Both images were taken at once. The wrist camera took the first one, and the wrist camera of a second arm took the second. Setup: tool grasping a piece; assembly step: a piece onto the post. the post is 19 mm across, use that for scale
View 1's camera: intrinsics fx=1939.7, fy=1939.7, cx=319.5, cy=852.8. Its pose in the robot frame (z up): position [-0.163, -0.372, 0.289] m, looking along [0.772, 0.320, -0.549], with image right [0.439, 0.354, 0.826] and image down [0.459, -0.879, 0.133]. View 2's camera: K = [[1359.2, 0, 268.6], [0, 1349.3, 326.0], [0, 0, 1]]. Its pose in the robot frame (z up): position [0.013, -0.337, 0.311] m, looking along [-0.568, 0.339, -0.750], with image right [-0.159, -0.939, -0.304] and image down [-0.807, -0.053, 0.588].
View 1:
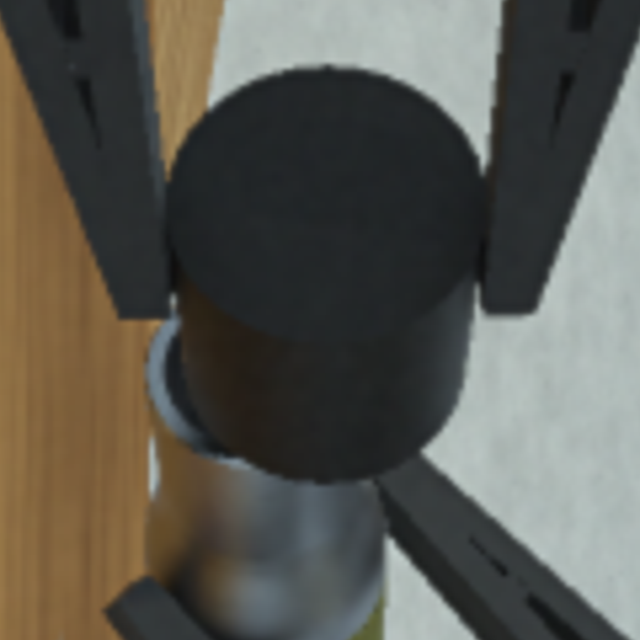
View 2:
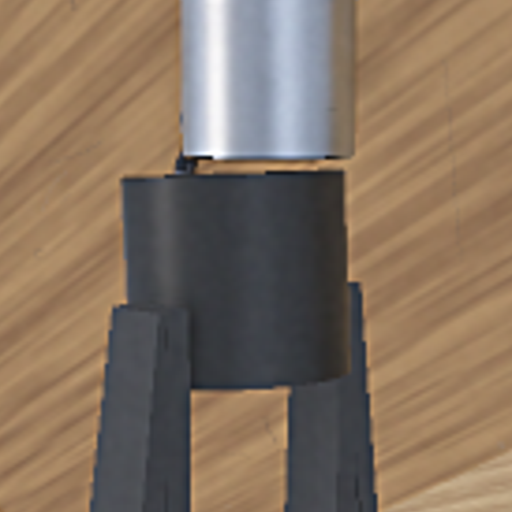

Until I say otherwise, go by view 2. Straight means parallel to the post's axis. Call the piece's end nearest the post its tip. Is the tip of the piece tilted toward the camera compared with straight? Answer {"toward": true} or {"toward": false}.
{"toward": false}
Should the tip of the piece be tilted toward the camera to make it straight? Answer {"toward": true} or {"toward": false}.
{"toward": true}
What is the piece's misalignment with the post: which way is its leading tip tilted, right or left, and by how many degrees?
Left, 2 degrees
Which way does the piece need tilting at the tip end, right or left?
Right
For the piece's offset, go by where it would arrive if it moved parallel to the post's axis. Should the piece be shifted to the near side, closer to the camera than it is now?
No
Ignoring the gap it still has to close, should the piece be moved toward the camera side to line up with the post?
No
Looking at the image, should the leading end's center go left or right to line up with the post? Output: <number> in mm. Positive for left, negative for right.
-3.9
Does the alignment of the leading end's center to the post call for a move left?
no
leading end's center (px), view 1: (325,358)
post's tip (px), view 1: (254,367)
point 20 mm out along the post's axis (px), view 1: (244,214)
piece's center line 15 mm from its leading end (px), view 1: (326,254)
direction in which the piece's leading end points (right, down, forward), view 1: [0.00, 0.29, 0.96]
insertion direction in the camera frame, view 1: [0.01, 0.34, 0.94]
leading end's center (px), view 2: (232,173)
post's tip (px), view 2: (269,158)
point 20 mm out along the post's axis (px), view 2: (269,336)
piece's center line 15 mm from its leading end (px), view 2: (238,311)
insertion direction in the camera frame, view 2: [0.00, -0.99, -0.15]
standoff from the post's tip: 1.4 mm
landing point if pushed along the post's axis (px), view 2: (232,159)
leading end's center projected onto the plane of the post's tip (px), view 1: (325,368)
